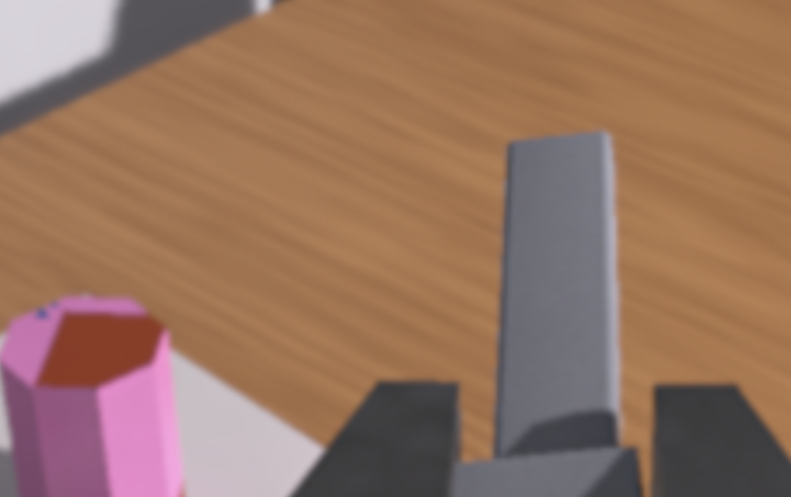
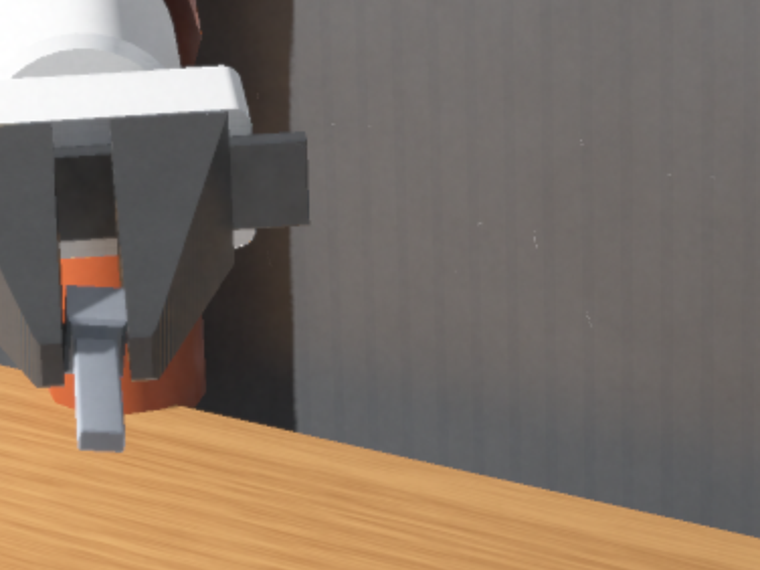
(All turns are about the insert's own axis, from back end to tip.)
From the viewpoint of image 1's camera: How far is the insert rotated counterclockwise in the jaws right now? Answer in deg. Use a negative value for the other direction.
8
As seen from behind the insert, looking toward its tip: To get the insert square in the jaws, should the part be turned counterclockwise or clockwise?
clockwise
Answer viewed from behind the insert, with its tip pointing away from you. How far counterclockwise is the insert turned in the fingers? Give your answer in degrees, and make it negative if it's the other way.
8
